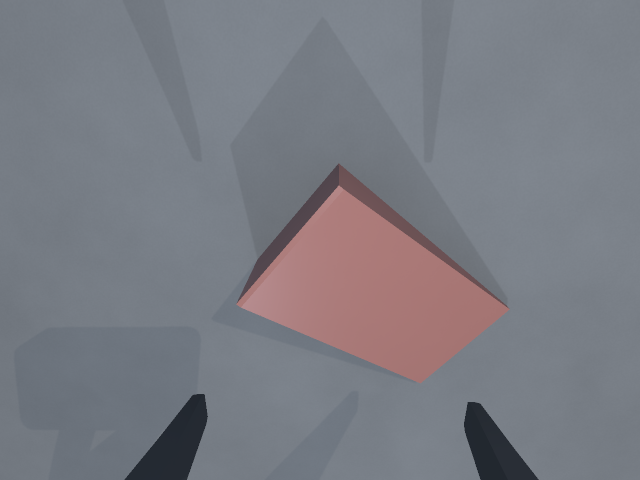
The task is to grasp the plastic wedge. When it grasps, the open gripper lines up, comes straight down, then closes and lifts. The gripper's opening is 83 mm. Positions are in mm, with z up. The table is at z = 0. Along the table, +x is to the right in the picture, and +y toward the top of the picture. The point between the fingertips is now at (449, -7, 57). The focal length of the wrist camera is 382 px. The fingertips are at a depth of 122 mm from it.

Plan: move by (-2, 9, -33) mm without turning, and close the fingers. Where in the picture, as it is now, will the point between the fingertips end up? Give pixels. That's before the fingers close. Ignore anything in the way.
(329, 326)

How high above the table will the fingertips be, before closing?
25 mm

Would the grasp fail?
Yes
